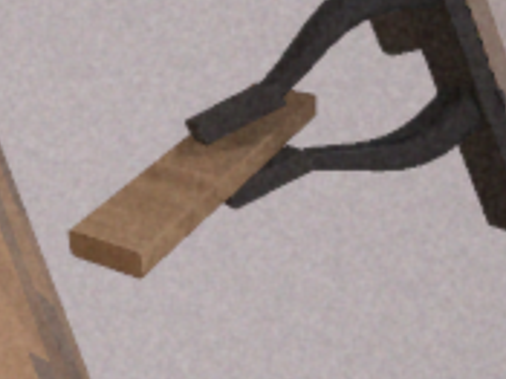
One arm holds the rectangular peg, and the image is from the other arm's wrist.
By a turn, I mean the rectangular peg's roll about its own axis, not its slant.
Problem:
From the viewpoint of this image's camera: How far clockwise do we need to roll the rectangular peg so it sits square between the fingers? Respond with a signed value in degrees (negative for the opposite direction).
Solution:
-26
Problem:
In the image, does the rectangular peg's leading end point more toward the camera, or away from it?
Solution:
toward
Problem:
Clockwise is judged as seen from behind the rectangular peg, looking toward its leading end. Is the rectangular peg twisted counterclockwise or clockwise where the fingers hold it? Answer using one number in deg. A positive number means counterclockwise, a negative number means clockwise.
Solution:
26
